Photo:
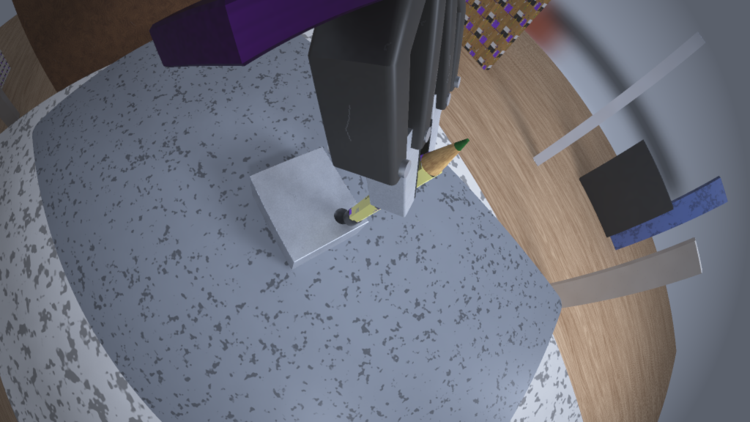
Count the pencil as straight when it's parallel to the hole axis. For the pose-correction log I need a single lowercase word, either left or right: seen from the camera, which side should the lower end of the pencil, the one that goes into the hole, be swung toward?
right
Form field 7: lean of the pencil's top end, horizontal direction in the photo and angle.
Right, 4°
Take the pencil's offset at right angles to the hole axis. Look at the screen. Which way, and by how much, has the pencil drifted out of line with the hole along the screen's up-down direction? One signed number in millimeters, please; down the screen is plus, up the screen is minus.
+2 mm
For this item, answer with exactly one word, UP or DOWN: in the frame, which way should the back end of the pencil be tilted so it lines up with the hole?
UP
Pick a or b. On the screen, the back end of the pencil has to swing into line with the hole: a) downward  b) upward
b
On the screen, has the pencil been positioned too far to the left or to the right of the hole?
It has been positioned too far to the right.
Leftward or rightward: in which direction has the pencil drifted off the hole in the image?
Rightward
